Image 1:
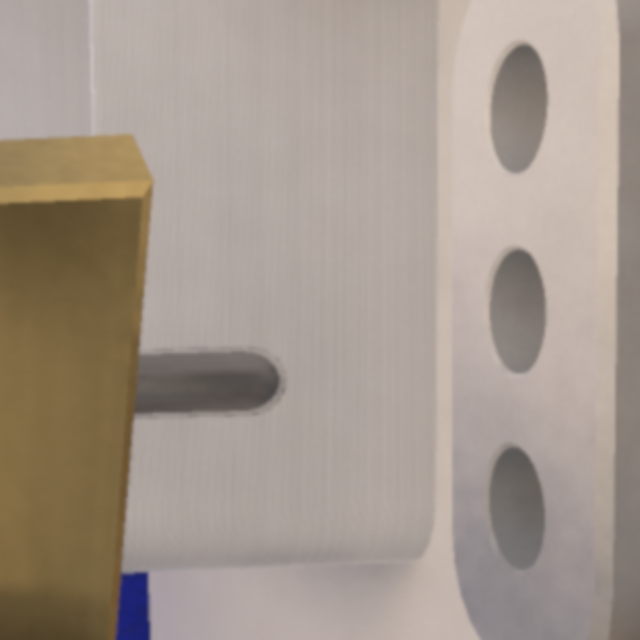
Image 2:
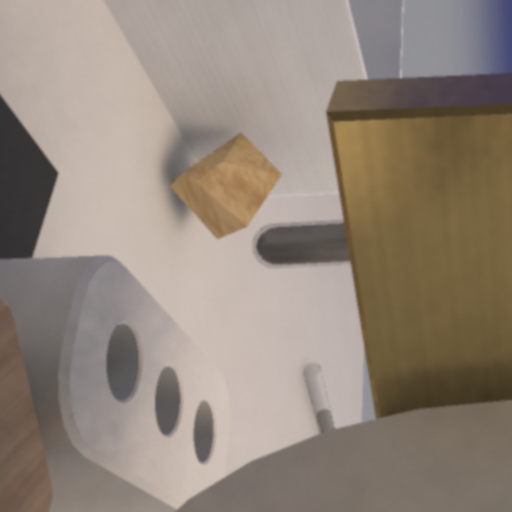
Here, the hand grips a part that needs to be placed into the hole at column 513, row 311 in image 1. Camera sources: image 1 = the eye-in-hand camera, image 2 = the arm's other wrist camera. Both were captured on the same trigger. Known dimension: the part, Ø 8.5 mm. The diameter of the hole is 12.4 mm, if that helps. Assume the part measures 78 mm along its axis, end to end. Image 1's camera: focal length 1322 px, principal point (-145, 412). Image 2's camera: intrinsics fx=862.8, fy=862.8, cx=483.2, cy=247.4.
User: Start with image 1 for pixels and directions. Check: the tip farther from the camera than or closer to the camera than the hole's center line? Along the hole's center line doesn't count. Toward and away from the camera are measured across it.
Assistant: Farther
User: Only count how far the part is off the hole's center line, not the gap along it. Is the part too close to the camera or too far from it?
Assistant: Too far
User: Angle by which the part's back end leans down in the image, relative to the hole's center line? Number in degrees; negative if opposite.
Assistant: -1
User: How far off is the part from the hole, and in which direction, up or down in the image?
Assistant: 6.4 mm down
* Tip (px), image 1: (284, 379)
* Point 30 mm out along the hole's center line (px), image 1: (210, 324)
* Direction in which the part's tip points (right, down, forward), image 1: [1.00, -0.03, -0.05]
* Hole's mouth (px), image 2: (169, 400)
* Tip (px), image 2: (253, 247)
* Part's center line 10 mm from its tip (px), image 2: (306, 244)
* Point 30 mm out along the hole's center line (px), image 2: (333, 394)
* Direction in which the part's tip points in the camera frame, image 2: [-1.00, 0.05, 0.01]
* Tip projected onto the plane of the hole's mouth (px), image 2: (175, 250)
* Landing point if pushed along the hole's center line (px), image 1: (408, 374)
